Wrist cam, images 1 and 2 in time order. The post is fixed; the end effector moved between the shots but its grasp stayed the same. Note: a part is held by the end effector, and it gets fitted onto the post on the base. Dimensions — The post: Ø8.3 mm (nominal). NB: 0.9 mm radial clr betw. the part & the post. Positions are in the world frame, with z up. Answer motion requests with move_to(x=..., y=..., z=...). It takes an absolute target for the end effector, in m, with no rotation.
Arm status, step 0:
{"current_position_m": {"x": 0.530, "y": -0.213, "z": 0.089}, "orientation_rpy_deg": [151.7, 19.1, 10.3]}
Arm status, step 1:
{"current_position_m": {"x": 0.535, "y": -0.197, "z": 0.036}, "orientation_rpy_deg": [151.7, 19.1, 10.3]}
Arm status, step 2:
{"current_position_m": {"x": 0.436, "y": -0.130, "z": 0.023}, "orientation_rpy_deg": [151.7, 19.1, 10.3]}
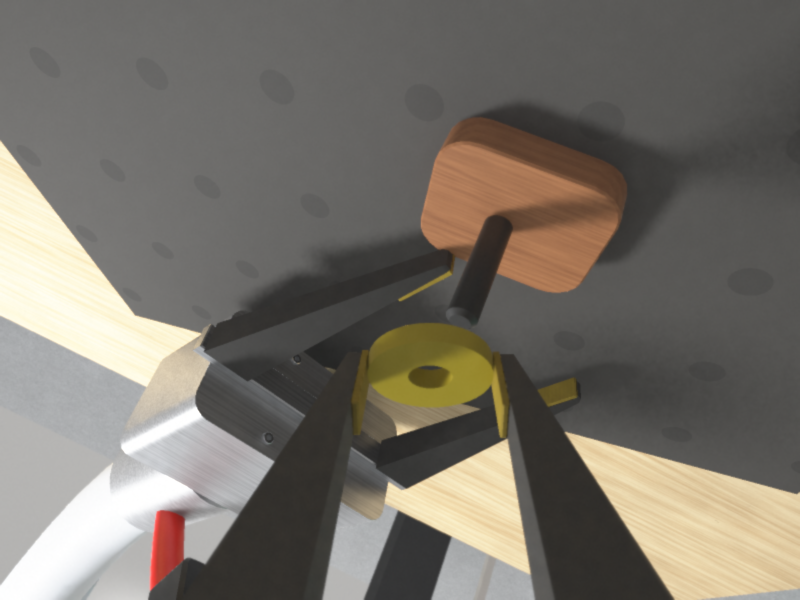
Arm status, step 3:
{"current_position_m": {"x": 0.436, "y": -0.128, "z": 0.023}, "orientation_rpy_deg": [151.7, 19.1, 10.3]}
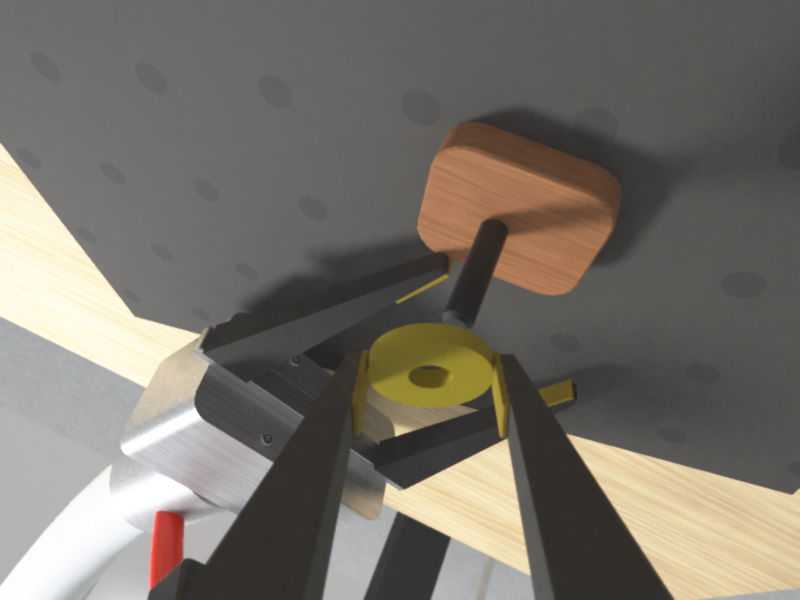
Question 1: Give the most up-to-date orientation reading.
[151.7, 19.1, 10.3]

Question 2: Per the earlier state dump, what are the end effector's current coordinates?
{"x": 0.436, "y": -0.128, "z": 0.023}

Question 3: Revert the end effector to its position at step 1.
move_to(x=0.535, y=-0.197, z=0.036)

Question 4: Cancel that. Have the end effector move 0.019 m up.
move_to(x=0.436, y=-0.128, z=0.042)
